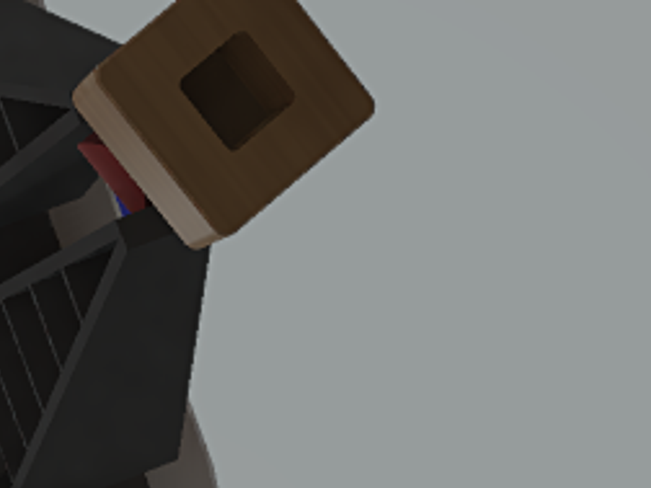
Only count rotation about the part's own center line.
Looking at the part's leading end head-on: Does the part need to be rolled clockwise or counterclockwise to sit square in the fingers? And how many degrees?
Clockwise, 20°
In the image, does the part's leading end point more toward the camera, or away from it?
Toward
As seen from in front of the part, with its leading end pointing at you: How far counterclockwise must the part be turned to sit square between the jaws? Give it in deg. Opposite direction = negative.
-20
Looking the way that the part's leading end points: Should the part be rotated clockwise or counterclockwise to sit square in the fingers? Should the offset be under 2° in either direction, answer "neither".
Counterclockwise
